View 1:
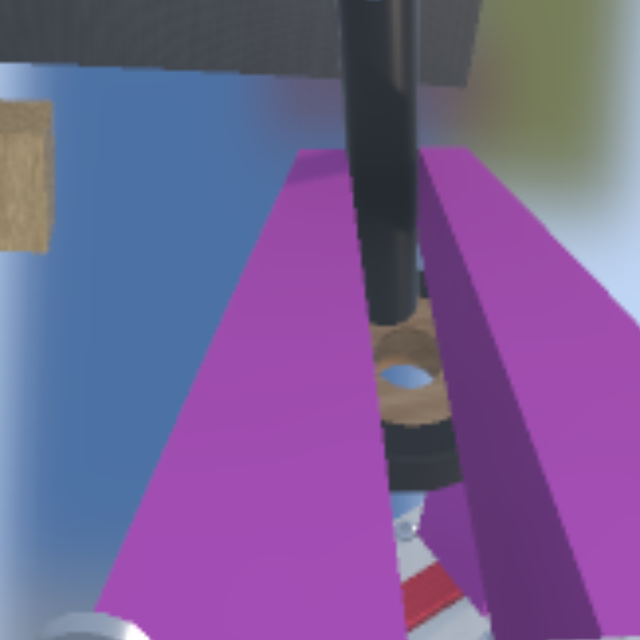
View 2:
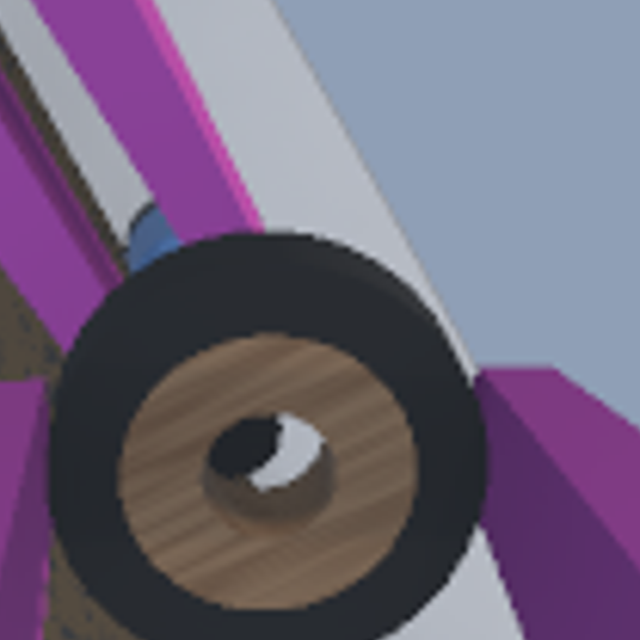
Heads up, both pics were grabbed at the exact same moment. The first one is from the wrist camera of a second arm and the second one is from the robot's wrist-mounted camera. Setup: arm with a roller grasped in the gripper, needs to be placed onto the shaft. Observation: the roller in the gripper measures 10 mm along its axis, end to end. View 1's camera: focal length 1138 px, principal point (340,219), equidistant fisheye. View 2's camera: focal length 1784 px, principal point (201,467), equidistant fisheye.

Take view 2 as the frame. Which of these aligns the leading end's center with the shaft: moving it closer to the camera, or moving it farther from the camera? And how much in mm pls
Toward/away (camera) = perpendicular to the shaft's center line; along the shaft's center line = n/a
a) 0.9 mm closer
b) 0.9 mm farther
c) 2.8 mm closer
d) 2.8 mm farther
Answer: d

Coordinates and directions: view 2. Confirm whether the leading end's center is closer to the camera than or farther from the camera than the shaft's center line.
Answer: Closer
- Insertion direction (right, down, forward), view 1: [-0.05, -0.68, -0.73]
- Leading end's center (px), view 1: (409,357)
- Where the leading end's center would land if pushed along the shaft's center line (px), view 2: (249,394)

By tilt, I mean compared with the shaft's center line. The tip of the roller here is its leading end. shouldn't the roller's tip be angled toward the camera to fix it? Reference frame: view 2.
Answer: no

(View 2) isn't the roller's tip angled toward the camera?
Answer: yes
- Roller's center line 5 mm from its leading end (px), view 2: (264,452)
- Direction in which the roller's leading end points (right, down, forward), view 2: [-0.03, -0.38, 0.92]
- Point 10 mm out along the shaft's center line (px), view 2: (242,467)
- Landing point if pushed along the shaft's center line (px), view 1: (409,312)
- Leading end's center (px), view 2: (260,429)
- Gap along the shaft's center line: 10.6 mm

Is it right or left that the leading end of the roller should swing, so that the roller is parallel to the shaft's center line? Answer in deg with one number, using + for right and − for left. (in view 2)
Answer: -3

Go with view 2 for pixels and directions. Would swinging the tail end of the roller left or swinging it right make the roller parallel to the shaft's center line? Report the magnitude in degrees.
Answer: 3 degrees right
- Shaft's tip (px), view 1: (386,301)
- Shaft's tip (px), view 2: (232,431)
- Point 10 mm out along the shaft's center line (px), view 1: (387,345)

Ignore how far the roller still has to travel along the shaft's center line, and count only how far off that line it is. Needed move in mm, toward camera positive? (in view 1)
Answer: -1.9 mm

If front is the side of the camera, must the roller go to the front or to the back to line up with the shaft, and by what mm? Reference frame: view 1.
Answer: To the back, 1.9 mm.
